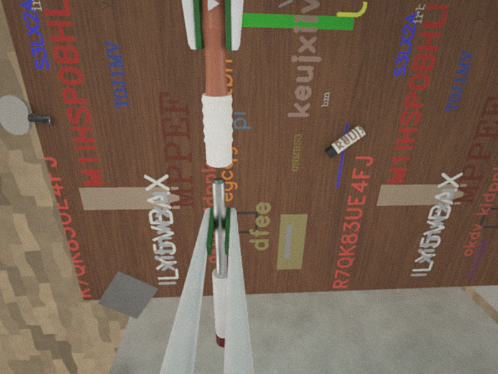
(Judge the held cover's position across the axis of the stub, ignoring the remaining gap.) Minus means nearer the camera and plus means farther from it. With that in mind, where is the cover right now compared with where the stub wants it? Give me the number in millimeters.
+3.0 mm

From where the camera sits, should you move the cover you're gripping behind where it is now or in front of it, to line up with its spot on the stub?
In front

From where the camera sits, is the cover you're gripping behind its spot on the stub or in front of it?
Behind

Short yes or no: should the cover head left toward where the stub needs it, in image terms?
Yes

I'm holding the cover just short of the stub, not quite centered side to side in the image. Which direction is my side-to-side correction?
Leftward.
